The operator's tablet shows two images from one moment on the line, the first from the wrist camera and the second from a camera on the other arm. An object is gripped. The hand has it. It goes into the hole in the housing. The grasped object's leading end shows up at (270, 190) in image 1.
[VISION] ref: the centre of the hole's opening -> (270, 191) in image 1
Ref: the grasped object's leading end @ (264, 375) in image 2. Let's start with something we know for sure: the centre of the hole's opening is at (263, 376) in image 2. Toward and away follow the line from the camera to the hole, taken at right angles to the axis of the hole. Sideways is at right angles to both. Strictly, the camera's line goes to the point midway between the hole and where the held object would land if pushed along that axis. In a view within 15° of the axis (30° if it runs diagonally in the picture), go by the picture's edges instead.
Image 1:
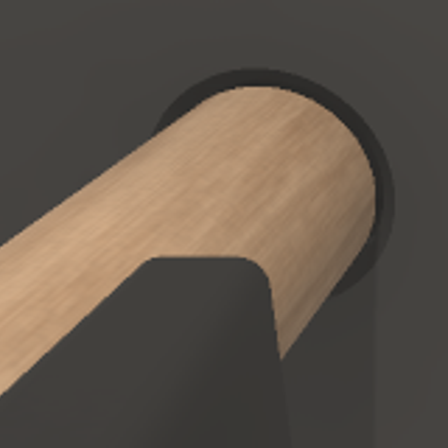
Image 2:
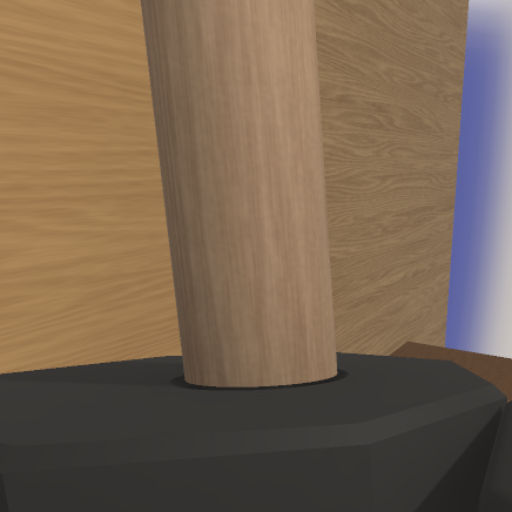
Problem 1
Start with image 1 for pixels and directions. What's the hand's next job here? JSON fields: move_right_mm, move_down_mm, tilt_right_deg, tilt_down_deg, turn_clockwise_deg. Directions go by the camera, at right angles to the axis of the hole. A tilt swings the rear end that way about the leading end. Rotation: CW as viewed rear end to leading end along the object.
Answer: {"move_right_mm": 0.0, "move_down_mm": 0.1, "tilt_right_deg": 0, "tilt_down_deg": 0, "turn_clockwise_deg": 0}
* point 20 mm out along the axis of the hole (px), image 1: (192, 269)
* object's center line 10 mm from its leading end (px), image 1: (234, 226)
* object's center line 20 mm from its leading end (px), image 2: (250, 220)
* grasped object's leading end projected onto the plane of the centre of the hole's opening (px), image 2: (264, 376)
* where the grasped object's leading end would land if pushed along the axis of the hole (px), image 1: (270, 189)
